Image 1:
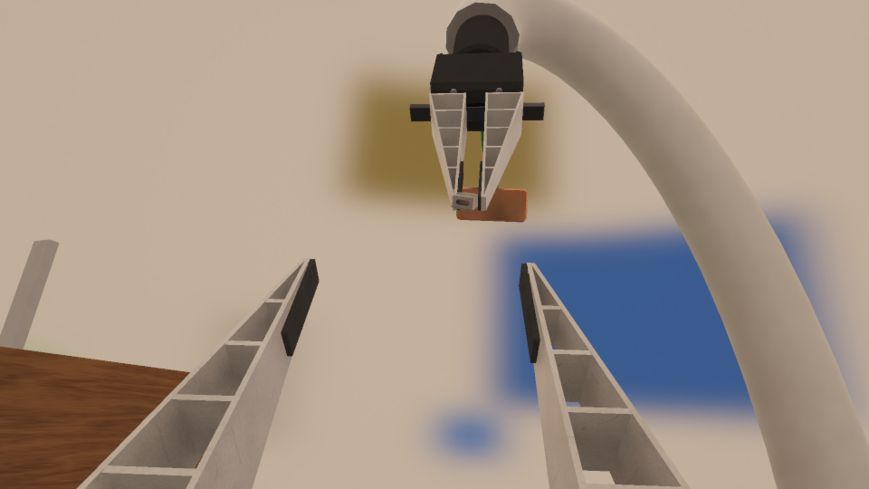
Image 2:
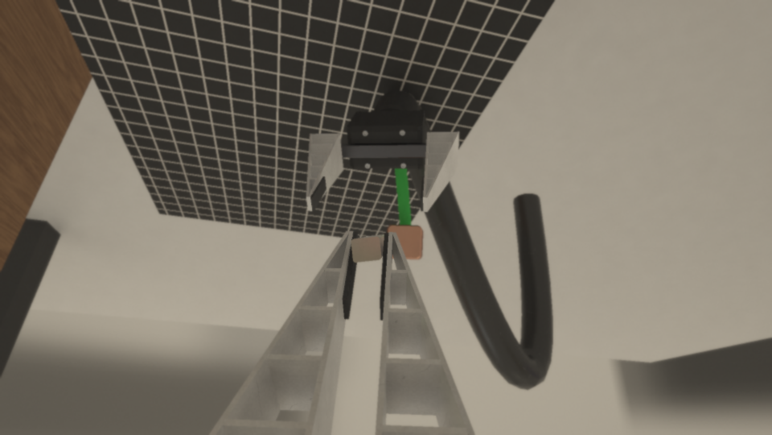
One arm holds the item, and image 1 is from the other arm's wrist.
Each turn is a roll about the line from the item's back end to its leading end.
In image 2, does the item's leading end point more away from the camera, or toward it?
Away

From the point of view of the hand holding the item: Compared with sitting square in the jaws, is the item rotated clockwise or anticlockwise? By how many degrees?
Anticlockwise, 7°
